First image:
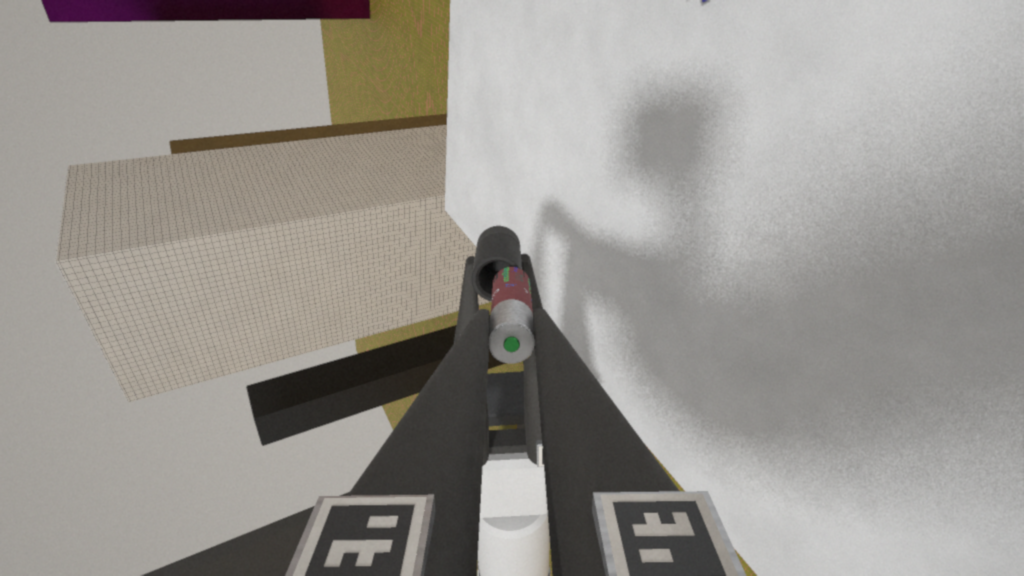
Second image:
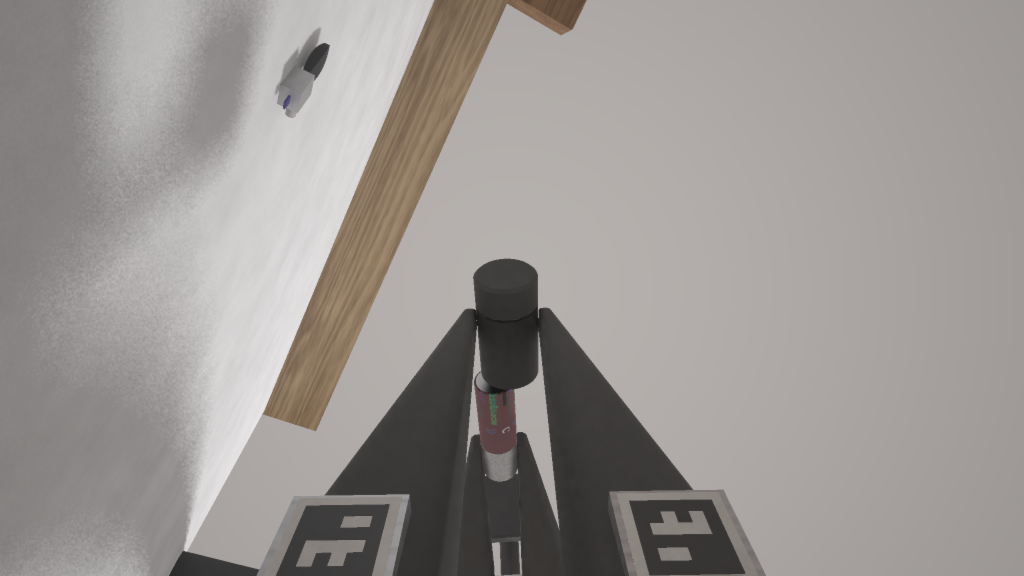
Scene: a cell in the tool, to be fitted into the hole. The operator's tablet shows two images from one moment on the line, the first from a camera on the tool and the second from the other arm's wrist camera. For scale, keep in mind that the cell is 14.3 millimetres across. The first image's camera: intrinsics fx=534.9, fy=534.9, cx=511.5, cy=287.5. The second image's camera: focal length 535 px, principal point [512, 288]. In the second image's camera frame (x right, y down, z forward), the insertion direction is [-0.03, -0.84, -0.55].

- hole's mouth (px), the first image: [496, 279]
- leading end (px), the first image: [511, 283]
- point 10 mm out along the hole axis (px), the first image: [496, 290]
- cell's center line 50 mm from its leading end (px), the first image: [511, 343]
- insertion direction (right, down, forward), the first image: [-0.01, -0.41, 0.91]
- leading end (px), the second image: [493, 379]
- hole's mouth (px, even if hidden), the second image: [509, 370]
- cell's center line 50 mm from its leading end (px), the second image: [500, 466]
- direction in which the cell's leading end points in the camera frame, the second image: [-0.04, -0.81, -0.58]
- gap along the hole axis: 4 mm
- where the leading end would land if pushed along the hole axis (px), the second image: [493, 371]
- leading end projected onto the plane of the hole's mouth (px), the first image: [511, 279]
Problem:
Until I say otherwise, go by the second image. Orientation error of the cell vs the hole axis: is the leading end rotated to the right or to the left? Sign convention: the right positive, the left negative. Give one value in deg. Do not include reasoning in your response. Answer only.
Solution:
0
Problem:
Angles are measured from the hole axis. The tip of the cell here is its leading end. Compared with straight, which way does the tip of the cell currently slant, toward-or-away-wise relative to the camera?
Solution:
Toward the camera
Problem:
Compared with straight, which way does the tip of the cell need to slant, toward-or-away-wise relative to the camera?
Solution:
Away from the camera
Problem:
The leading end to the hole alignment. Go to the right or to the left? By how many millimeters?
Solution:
right, 6 mm
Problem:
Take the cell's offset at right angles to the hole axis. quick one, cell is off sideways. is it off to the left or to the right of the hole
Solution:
to the left
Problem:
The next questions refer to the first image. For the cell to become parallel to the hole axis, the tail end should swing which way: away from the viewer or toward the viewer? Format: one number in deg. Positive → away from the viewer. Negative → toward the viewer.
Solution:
3
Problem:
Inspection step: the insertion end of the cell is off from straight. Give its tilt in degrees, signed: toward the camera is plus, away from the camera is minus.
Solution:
-3°
